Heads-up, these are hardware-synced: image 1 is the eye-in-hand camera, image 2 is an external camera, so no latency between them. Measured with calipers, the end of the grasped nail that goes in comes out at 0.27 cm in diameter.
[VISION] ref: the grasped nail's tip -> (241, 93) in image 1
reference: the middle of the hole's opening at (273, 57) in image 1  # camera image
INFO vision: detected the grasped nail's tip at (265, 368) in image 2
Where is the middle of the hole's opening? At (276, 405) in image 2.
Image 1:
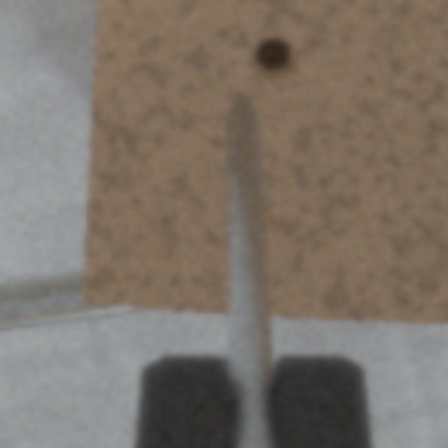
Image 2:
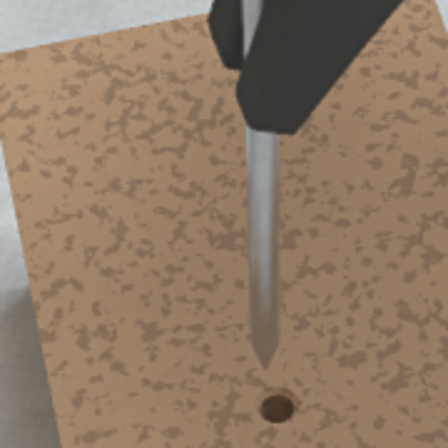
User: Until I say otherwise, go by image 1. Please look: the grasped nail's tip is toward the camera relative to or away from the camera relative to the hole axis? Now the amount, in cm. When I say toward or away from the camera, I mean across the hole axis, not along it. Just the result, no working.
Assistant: toward, 0.16 cm
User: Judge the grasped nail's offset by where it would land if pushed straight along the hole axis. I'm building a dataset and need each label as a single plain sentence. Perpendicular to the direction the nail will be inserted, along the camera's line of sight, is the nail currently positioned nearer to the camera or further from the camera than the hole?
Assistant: It is positioned nearer to the camera.
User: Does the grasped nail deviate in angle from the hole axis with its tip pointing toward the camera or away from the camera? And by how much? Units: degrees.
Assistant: toward, 3.2°
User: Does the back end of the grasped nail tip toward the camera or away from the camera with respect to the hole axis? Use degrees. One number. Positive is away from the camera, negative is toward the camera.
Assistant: 3.2
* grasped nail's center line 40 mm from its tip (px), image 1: (253, 416)
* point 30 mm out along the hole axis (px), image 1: (287, 231)
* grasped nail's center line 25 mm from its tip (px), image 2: (263, 181)
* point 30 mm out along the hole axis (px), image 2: (257, 198)
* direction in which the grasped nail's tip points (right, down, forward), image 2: [0.01, 0.59, 0.81]
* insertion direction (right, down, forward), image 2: [0.06, 0.58, 0.82]
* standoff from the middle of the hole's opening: 1.03 cm
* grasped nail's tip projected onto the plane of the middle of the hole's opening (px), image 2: (271, 433)
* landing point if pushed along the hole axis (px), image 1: (240, 43)
